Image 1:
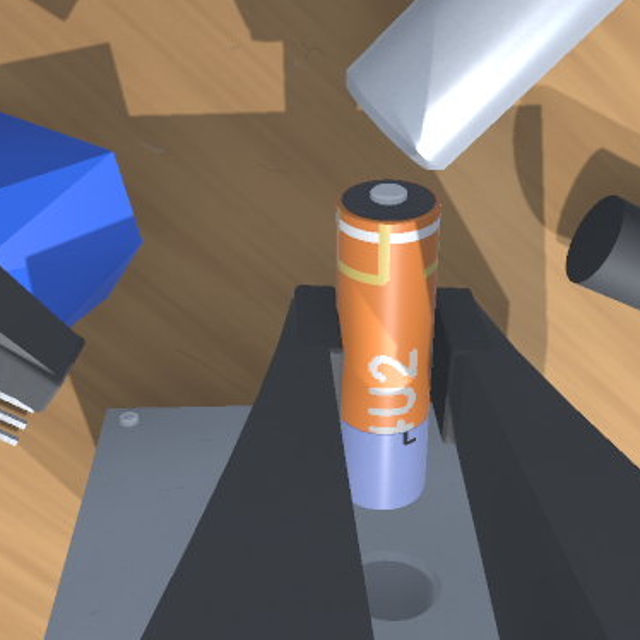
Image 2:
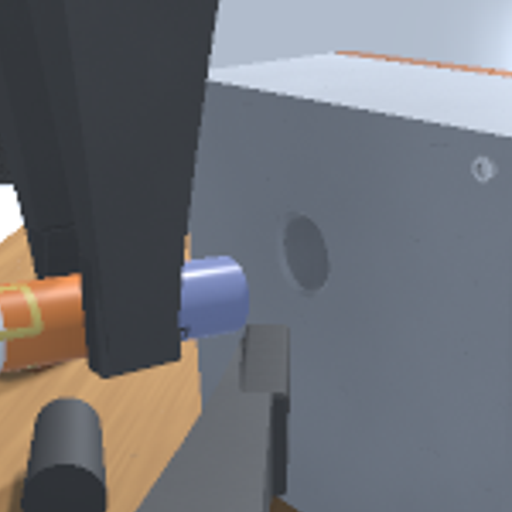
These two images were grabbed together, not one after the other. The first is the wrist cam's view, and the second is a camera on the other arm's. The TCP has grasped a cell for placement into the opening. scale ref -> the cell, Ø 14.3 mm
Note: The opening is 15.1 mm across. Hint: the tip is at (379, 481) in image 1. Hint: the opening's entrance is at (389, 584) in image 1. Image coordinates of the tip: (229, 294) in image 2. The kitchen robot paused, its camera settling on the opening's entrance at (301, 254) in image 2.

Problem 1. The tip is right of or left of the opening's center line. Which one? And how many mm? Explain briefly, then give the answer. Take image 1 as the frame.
Tip at (379, 481), opening at (389, 584)
Gap along the axis ≈ 17.8 mm
Pushed straight in, it lands at (377, 570)
Its miss has a component of 11.6 px left
Scale that way ≈ 6.05 px/mm
Offset = 11.6 / 6.05 = 1.9 mm
Final answer: left, 1.9 mm
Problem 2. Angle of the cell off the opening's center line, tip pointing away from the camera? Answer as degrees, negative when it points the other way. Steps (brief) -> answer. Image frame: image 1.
Tip at (379, 481)
50 mm back along its center line: (388, 198)
If it were straight, that would be at (386, 185)
The difference has a component of 11.5 px toward the camera
At about 2.34 px/mm, that's 11.5 / 2.34 = 4.9 mm
Its tail end leans asin(4.9 / 50) = 6° that way, so its tip points away from the camera
Final answer: 6
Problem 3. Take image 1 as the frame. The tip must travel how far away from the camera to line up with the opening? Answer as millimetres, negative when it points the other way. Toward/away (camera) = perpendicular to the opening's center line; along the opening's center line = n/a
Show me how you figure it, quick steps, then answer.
Image 1: tip at (379, 481), opening at (389, 584)
Image 2: tip at (229, 294), opening at (301, 254)
Let g be the gap along the axis, d the offset away from image 1's camera, and s the offset to the right in image 1
s ≈ -1.9 mm
In image 1 it looks 15.9 mm out along the axis: 0.77 g + 0.64 d = 15.9
In image 2 it looks 3.9 mm across the axis (down is positive): 0.89 d - 0.46 s = 3.9
Solving: g = 17.8 mm, d = 3.4 mm
Final answer: -3.4
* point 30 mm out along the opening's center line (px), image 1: (393, 428)
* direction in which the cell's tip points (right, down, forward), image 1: [0.04, 0.86, 0.50]
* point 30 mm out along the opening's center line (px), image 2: (167, 288)
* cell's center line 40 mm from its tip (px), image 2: (27, 324)
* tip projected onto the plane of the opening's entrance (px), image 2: (306, 274)
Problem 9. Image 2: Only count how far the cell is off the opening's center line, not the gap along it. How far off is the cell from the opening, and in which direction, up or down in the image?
3.9 mm down
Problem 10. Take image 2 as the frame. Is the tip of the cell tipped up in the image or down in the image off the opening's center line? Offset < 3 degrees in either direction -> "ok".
down
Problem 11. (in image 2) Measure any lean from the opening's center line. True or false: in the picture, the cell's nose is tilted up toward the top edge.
False
